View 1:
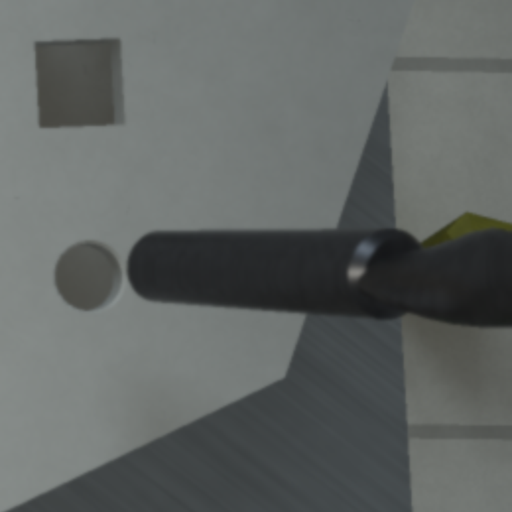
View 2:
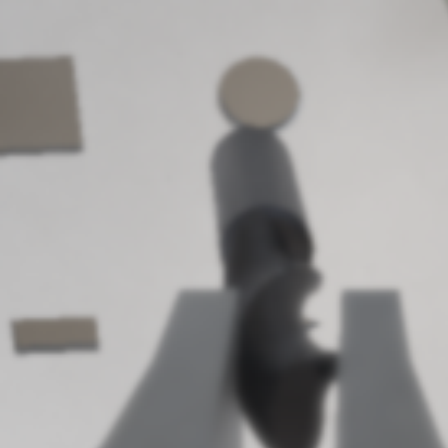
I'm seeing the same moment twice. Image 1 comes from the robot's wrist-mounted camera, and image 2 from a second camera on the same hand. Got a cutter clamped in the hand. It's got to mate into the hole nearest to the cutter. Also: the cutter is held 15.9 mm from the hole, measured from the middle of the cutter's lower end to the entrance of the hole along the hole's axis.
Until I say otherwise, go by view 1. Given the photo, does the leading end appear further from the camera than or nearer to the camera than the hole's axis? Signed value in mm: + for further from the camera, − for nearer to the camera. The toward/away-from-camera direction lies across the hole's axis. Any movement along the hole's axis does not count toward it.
-1

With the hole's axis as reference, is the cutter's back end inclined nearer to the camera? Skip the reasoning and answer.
no

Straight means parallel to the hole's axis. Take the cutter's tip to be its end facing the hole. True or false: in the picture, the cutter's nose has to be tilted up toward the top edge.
False

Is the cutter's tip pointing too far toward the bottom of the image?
No
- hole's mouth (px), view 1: (90, 277)
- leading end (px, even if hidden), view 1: (154, 266)
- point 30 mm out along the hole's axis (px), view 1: (247, 255)
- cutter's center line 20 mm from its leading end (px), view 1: (302, 271)
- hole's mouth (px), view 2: (259, 96)
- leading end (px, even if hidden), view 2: (250, 163)
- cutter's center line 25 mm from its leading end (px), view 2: (264, 236)
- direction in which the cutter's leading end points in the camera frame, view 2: [-0.10, -0.28, 0.95]
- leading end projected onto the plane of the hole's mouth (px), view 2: (259, 106)
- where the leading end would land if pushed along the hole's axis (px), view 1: (81, 276)
